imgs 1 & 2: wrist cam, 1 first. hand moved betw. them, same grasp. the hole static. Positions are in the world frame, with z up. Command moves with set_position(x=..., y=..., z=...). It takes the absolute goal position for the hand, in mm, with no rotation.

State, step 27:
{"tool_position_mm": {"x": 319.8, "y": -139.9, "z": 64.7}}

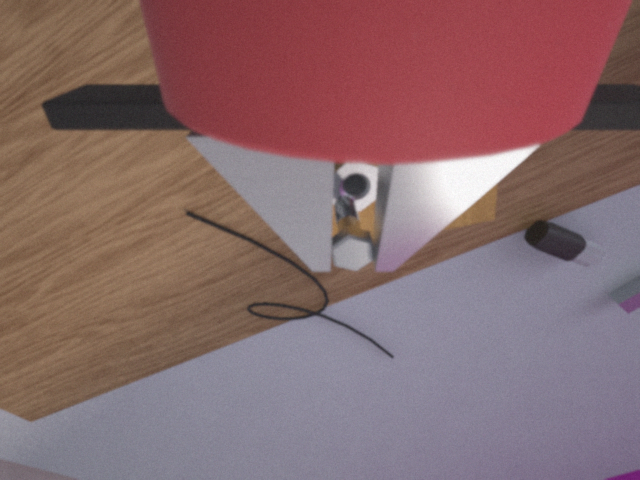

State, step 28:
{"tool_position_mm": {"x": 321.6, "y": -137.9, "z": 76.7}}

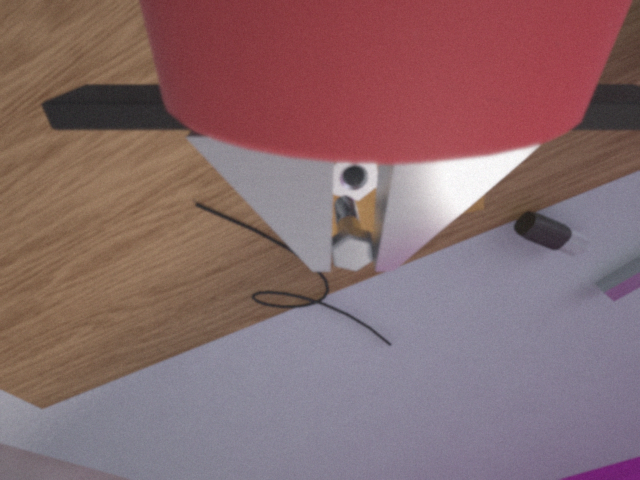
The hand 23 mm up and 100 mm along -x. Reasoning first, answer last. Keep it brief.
Now at {"x": 321.6, "y": -137.9, "z": 76.7}
Move by {"x": -100.0, "y": 0.0, "z": 23.0}
x: 321.6 - 100.0 = 221.6
y: -137.9 + 0.0 = -137.9
z: 76.7 + 23.0 = 99.7
Answer: set_position(x=221.6, y=-137.9, z=99.7)
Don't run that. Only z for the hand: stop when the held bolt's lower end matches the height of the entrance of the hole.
set_position(x=321.6, y=-137.9, z=60.9)
